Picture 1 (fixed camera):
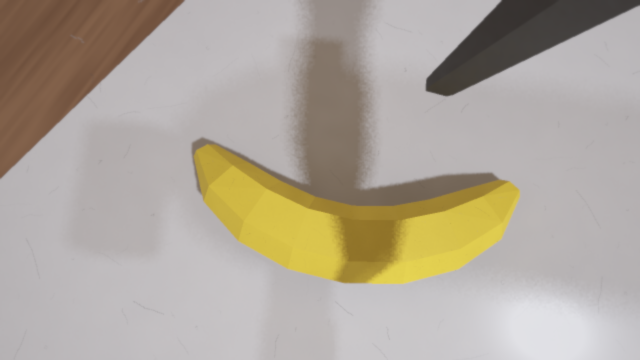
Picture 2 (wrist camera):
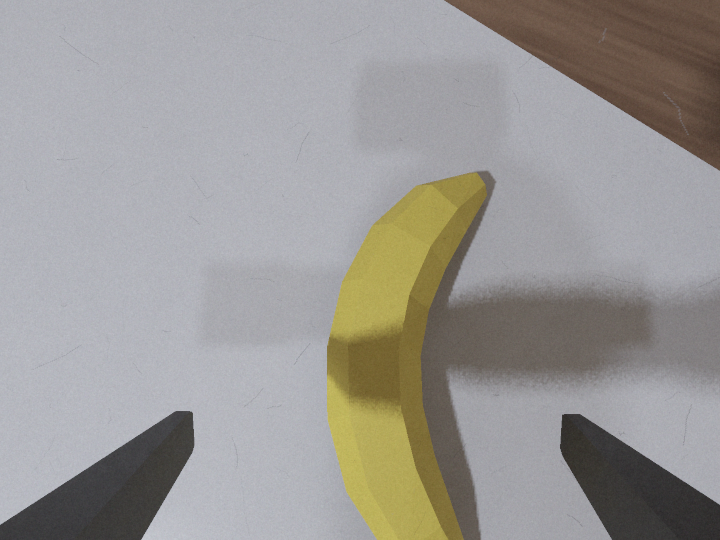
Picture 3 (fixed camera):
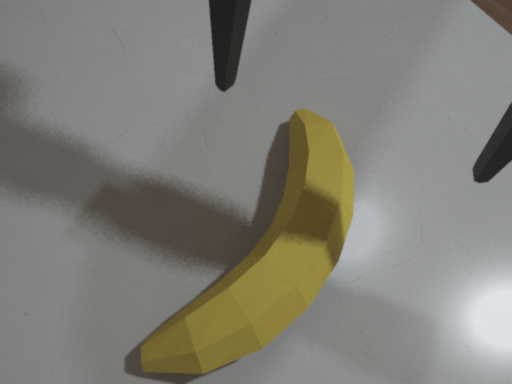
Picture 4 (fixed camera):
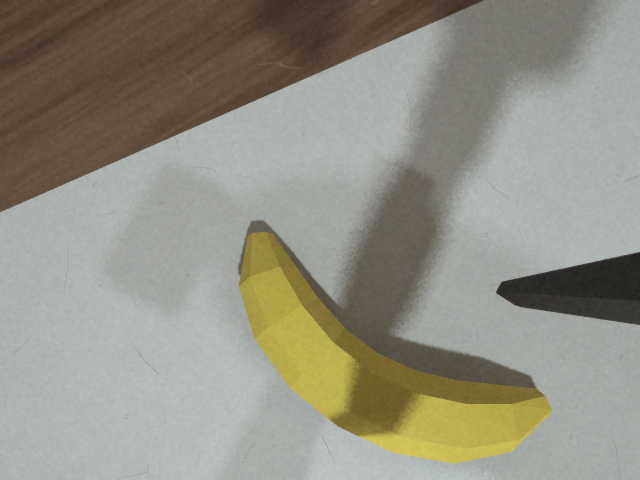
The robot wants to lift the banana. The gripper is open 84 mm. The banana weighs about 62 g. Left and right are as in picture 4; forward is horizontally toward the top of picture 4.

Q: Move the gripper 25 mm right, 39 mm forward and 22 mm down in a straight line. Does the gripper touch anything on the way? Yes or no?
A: No
